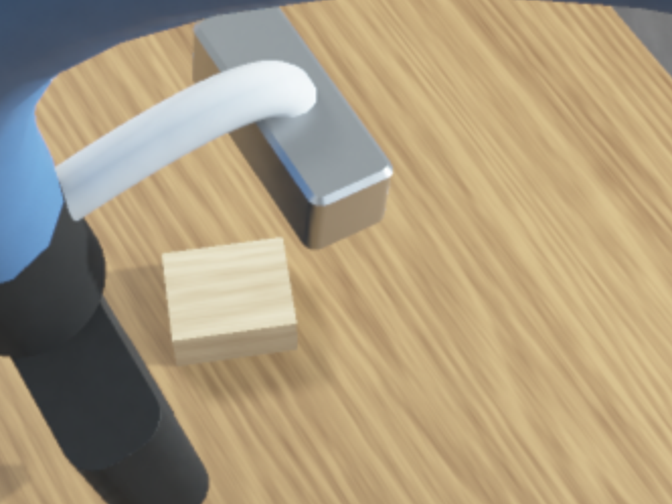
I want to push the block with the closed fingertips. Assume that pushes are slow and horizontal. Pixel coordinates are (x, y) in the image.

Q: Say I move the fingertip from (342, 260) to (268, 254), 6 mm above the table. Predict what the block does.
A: It slides, and turns counterclockwise by about 25° (seen from above).
